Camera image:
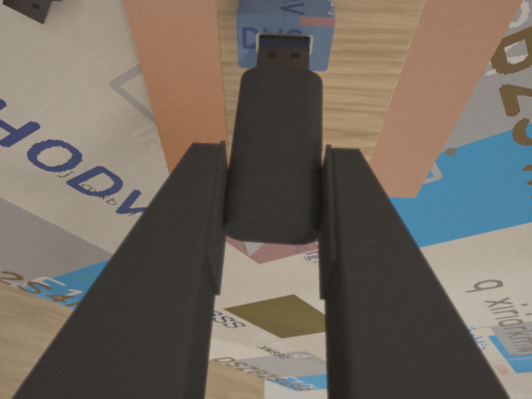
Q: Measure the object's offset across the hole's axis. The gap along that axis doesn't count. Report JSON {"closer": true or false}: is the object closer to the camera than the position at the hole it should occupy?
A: {"closer": true}
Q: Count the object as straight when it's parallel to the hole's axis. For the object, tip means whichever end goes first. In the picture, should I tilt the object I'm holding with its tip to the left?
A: Yes
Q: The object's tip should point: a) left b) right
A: a
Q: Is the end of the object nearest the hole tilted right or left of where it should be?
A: right
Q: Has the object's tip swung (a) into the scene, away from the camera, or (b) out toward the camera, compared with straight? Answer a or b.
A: b
